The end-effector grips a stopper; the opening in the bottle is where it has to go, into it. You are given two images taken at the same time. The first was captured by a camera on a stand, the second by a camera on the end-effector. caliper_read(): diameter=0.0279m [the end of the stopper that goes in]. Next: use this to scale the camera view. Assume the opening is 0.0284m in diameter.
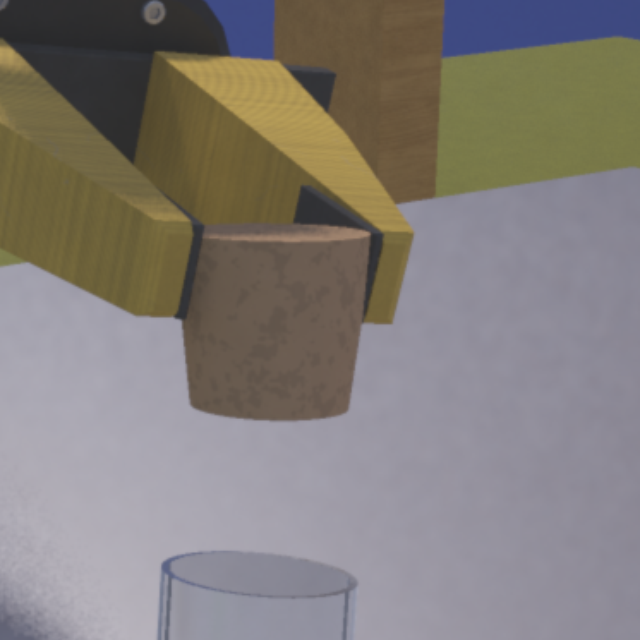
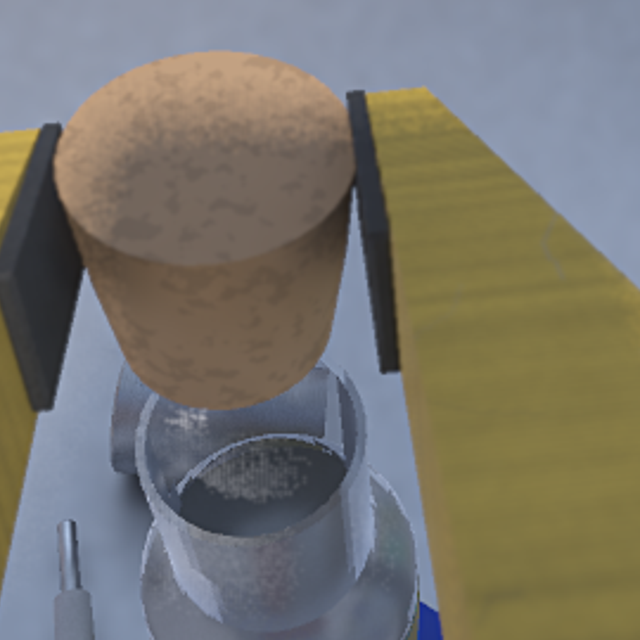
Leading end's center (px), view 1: (268, 405)
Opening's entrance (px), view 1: (258, 573)
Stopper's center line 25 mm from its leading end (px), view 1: (272, 247)
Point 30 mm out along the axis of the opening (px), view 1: (269, 386)
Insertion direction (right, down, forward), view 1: [-0.04, 0.99, 0.09]
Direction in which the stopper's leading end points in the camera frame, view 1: [0.00, 0.99, 0.14]
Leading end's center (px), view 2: (226, 315)
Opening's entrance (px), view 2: (251, 432)
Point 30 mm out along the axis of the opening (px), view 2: (222, 300)
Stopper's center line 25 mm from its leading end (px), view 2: (209, 164)
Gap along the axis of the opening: 27.0 mm
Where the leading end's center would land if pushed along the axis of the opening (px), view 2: (251, 432)
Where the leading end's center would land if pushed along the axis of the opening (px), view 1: (258, 573)
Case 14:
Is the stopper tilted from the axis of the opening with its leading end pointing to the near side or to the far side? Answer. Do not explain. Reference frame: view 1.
Far side
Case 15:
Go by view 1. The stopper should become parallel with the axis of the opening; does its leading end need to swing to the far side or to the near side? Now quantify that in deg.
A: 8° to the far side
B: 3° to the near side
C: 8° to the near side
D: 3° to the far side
B
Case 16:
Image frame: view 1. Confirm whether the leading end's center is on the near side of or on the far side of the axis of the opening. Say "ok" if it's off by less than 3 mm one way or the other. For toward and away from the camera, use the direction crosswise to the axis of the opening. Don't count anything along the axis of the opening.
ok
